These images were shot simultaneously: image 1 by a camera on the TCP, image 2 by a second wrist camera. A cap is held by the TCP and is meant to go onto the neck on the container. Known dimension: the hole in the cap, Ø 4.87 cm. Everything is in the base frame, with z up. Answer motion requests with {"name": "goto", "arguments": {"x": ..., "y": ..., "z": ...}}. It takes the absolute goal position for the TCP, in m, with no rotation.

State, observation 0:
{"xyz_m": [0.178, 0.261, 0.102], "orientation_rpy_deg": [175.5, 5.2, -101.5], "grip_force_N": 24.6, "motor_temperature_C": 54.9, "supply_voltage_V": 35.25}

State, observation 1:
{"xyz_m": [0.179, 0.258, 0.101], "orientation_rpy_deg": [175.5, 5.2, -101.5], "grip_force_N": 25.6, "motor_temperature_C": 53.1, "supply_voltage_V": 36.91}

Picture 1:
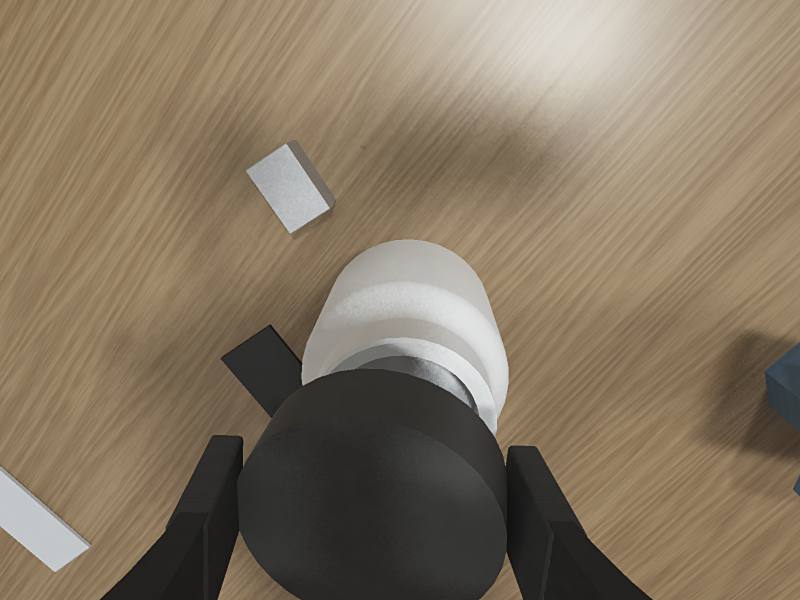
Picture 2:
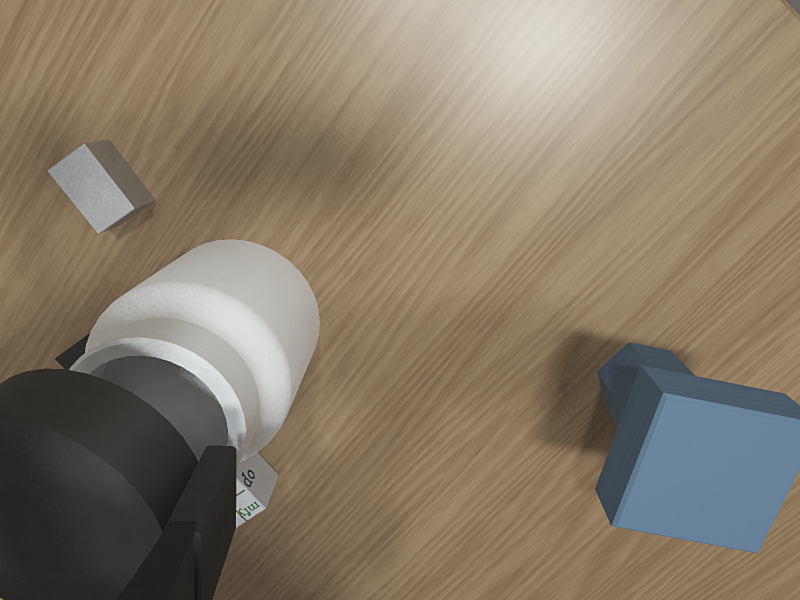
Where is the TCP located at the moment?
[0.179, 0.258, 0.101]

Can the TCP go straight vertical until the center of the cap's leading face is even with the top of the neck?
{"name": "goto", "arguments": {"x": 0.179, "y": 0.258, "z": 0.081}}
